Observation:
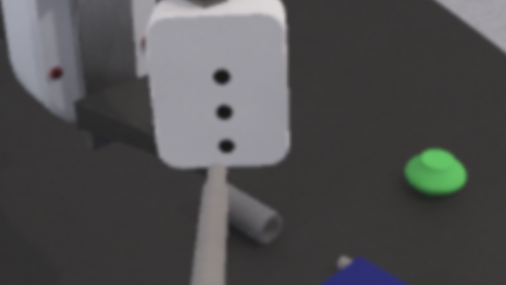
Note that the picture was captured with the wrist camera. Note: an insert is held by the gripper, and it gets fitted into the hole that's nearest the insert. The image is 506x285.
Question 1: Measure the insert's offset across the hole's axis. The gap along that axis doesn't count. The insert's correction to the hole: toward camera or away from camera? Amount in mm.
Toward camera, 1.7 mm.
